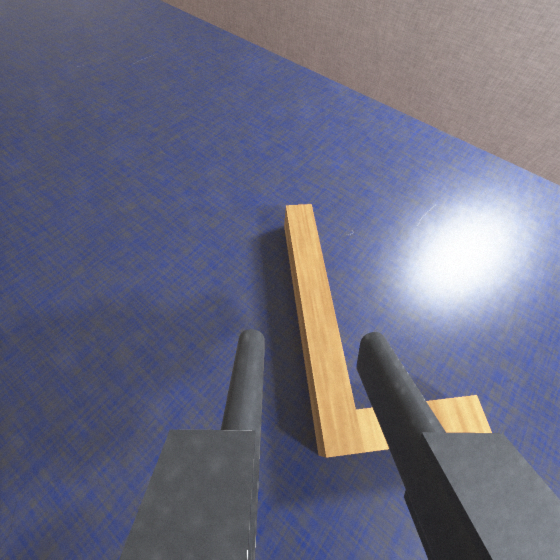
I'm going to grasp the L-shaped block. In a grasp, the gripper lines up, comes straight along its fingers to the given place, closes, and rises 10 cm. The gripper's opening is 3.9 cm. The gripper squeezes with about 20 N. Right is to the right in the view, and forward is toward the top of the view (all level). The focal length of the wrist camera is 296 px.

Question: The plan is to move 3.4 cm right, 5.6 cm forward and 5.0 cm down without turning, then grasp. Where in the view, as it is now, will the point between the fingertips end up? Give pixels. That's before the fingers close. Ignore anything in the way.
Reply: (347, 287)

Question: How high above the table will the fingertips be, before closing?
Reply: 1.8 cm

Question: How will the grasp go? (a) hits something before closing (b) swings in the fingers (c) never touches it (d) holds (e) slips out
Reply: a

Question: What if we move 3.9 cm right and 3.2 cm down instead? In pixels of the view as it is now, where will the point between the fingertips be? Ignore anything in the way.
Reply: (376, 369)

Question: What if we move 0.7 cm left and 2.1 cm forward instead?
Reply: (293, 305)

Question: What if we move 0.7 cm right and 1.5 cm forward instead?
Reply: (324, 319)

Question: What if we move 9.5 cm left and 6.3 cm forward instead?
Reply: (117, 225)

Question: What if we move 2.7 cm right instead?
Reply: (375, 352)

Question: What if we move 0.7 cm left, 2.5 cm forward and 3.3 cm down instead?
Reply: (287, 322)

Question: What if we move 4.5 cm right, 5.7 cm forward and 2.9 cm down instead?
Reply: (374, 271)

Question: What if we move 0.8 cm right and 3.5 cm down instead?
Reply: (317, 369)
